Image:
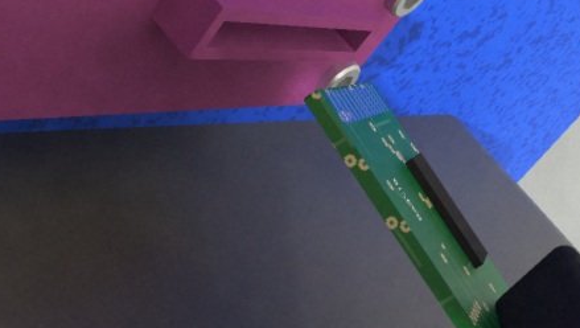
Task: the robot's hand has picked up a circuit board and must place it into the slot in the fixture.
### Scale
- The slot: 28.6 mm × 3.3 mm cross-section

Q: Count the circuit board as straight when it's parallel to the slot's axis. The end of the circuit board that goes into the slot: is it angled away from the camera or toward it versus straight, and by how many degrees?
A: Toward the camera, 15°
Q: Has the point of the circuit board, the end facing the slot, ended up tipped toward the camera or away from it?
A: Toward the camera
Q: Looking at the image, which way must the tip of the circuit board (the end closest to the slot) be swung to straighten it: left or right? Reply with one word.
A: left
